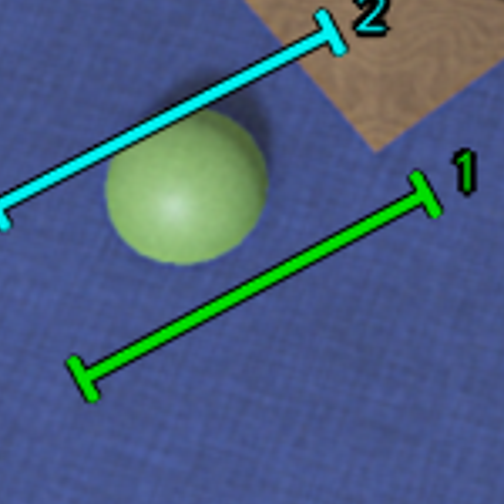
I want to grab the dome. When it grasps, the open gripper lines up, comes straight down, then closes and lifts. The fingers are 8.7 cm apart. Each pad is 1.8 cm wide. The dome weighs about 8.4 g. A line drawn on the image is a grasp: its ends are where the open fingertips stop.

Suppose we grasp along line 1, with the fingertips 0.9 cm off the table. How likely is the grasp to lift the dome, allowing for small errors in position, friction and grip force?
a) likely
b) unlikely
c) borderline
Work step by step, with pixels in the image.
Open fingertips: (83, 379) and (425, 194)
Way in: clear.
Between the pads: nothing. They close 0.8 cm to the side of it.
Answer: b
